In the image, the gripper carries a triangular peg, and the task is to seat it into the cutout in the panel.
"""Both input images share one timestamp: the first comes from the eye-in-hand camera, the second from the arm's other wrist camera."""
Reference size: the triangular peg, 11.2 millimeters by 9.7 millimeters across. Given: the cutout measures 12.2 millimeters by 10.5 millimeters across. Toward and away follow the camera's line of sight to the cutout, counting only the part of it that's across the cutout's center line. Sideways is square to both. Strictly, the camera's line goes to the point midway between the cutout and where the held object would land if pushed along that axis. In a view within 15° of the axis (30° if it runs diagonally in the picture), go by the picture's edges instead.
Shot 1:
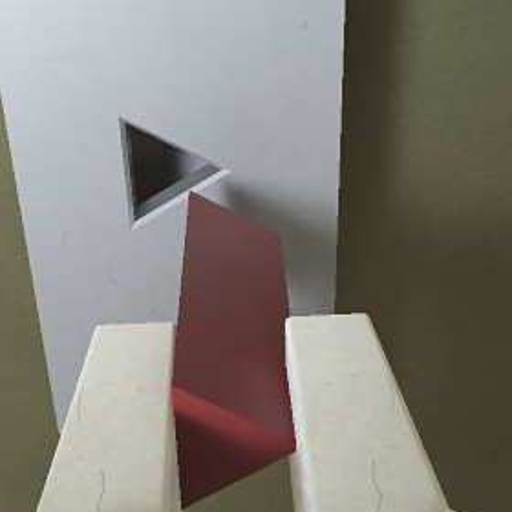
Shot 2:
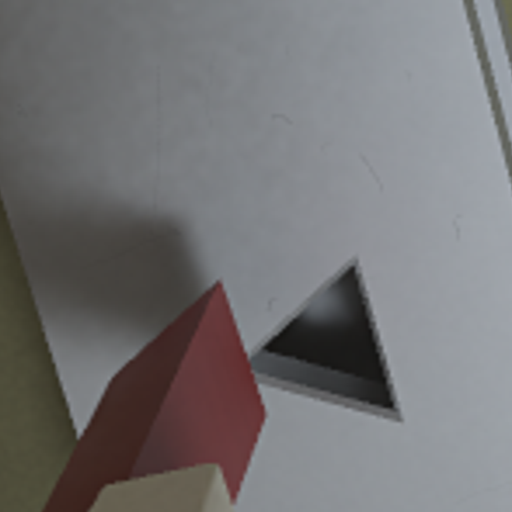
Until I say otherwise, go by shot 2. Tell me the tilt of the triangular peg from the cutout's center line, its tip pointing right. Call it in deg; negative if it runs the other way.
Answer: -4.3
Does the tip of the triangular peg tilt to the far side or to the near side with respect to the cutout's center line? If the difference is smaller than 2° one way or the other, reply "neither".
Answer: near side
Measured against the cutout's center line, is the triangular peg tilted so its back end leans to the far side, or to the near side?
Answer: far side
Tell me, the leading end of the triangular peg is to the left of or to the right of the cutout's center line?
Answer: left
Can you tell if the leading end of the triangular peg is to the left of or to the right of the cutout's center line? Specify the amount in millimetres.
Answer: left, 7.9 mm
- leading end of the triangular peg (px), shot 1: [221, 237]
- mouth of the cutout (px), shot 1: [160, 174]
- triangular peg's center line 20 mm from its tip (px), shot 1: [220, 317]
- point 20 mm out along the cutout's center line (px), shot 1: [150, 261]
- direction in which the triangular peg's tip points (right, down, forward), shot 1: [0.04, -0.52, 0.86]
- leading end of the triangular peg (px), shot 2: [200, 356]
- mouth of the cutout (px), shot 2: [328, 351]
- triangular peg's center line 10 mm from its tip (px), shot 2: [166, 431]
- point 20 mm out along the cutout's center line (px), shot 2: [270, 471]
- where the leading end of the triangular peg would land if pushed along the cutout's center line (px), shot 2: [225, 317]
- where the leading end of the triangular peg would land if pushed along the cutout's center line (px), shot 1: [221, 206]
